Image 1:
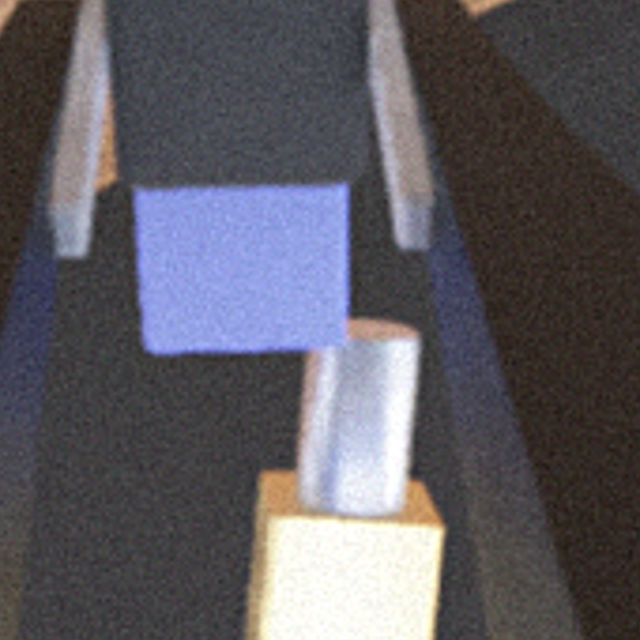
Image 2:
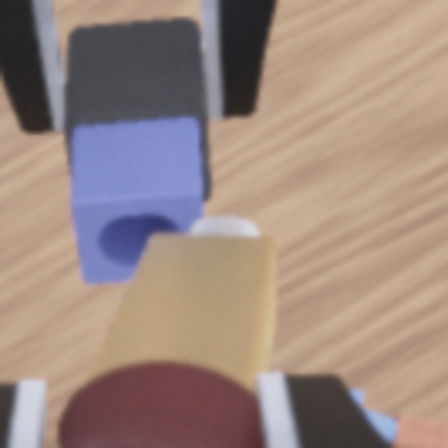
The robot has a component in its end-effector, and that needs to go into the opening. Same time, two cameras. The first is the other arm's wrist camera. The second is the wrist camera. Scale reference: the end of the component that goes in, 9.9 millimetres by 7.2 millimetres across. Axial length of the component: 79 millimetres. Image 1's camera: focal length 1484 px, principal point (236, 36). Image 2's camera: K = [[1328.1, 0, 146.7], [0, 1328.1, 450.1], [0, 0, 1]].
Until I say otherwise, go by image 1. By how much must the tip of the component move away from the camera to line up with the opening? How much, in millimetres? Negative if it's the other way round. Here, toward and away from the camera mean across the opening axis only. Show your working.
Image 1: leading end at (365, 329), opening at (243, 300)
Image 2: leading end at (223, 243), opening at (140, 240)
Let g be the gap along the axis, d the offset away from image 1's camera, and s the offset to the right in image 1
s ≈ 10.8 mm
In image 1 it looks 2.8 mm out along the axis: 0.8 g - 0.6 d + 0.03 s = 2.8
In image 2 it looks 0.5 mm out along the axis: 0.63 g + 0.77 d - 0.1 s = 0.5
Solving: g = 2.9 mm, d = -0.3 mm
=> 0.3
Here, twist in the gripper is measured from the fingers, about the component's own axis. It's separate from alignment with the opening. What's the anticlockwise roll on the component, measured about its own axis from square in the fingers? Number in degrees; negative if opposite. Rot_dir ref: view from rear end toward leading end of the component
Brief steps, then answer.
Across its leading end, its midline runs from (314, 326) to (416, 333)
Square in the fingers, that would run from (314, 325) to (416, 333)
So it's rolled about 0°
=> 0
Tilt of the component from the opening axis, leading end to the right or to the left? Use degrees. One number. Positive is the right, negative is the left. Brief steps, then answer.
Leading end at (365, 329)
20 mm back along its center line: (344, 547)
If it were straight, that would be at (361, 498)
The difference has a component of 20.1 px to the left
At about 10.81 px/mm, that's 20.1 / 10.81 = 1.9 mm
Its rear end leans asin(1.9 / 20) = 5° that way, so its leading end points to the right
=> 5
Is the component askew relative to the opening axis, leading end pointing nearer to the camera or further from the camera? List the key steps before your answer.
Leading end at (365, 329)
20 mm back along its center line: (344, 547)
If it were straight, that would be at (361, 498)
The difference has a component of 63.1 px nearer to the camera
At about 8.0 px/mm, that's 63.1 / 8.0 = 7.9 mm
Its rear end leans asin(7.9 / 20) = 23° that way, so its leading end points further from the camera
=> Further
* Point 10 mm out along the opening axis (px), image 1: (245, 389)
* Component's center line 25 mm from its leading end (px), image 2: (205, 306)
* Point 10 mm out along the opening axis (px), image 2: (141, 290)
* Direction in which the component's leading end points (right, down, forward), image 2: [0.13, -0.43, 0.89]
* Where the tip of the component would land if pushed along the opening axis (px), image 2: (222, 229)
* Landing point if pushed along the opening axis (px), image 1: (366, 303)
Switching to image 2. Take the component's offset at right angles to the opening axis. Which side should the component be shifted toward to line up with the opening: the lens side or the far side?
the far side
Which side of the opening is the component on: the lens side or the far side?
the lens side
